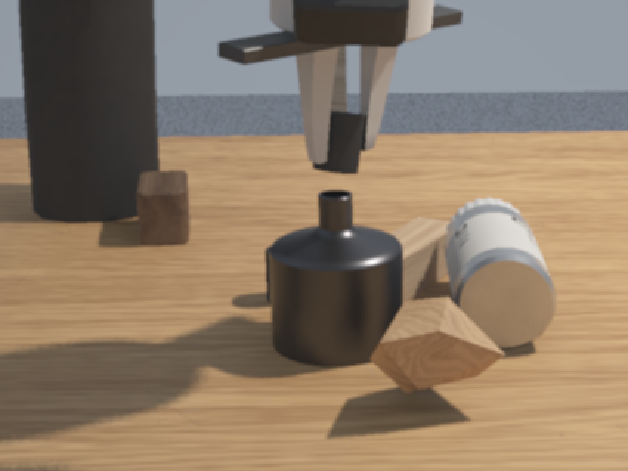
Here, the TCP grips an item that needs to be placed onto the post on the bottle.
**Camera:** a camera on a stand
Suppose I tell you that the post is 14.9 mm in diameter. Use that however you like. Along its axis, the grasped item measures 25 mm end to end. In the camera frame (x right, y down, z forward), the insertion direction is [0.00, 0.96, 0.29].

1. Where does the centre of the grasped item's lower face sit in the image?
(335, 170)
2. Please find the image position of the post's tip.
(335, 194)
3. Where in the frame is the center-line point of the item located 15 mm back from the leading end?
(339, 135)
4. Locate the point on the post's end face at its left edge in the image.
(317, 194)
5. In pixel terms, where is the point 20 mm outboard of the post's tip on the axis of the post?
(334, 149)
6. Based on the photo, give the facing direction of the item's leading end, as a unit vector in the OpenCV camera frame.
[-0.12, 0.98, 0.13]
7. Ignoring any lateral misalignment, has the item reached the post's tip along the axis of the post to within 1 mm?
No
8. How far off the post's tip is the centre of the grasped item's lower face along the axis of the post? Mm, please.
11 mm
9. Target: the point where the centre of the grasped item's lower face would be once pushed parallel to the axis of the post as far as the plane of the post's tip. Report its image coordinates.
(335, 194)
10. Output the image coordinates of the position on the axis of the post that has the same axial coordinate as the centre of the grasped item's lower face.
(334, 170)
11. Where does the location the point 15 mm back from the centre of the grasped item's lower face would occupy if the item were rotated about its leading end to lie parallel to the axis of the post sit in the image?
(334, 136)
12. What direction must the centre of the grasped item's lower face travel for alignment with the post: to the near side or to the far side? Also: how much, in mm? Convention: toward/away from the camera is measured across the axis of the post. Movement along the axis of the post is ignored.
Unclear from this view: probably between 3 mm to the near side and 7 mm to the far side. A closer look or another angle would help.
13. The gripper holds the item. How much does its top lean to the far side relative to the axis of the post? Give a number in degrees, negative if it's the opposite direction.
9
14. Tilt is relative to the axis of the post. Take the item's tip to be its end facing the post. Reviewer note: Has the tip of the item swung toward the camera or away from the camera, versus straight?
The tip has swung 9° toward the camera.
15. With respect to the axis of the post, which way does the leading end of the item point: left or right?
Left
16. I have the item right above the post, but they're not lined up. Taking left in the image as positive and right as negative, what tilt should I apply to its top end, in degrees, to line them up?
8°
